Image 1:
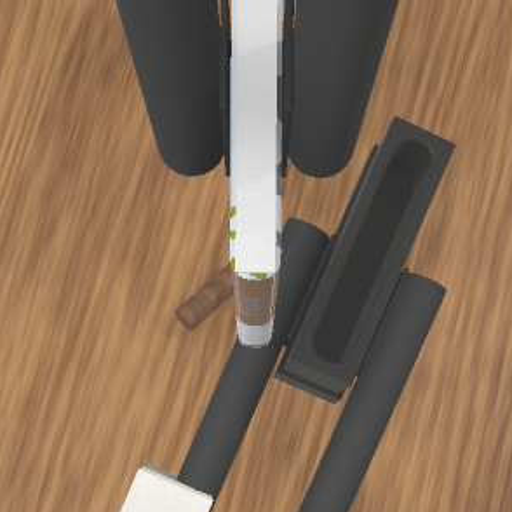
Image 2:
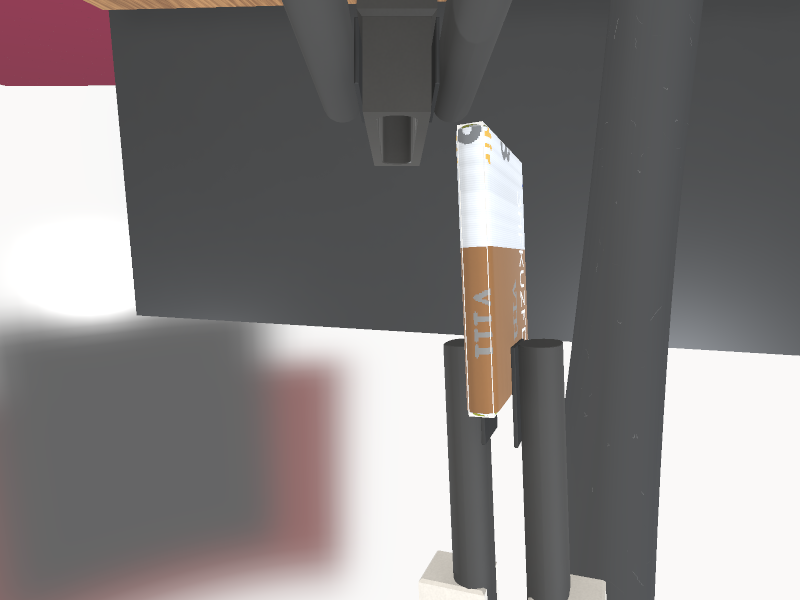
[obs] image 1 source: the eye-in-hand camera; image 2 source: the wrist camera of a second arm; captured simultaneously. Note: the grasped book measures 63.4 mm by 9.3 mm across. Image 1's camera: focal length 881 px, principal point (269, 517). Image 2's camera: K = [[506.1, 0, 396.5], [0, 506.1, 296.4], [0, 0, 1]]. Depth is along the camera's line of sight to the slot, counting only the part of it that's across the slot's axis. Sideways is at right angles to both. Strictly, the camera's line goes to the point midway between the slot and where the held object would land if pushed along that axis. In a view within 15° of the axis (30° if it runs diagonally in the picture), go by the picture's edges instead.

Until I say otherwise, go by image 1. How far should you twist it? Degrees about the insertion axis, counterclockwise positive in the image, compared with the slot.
-23.0
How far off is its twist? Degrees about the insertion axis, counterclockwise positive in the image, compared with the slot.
+23.0
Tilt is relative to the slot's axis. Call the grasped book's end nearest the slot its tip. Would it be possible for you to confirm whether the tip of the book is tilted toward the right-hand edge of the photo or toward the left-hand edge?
It is tilted toward the right-hand edge.
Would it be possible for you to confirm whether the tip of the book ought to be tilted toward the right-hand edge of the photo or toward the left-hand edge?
It ought to be tilted toward the left-hand edge.
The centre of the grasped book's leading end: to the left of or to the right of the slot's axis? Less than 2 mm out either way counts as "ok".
Left
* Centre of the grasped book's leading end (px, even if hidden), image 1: (255, 231)
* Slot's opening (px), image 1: (373, 251)
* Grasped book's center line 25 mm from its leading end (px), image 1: (255, 201)
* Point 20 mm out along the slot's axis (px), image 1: (387, 232)
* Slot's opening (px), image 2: (396, 144)
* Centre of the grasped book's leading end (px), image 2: (493, 146)
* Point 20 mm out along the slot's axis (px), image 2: (396, 202)
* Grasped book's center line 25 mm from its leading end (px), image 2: (496, 222)
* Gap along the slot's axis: 2.8 mm
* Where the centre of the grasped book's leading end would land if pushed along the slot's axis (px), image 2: (493, 137)
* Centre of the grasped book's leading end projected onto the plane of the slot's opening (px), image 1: (255, 234)
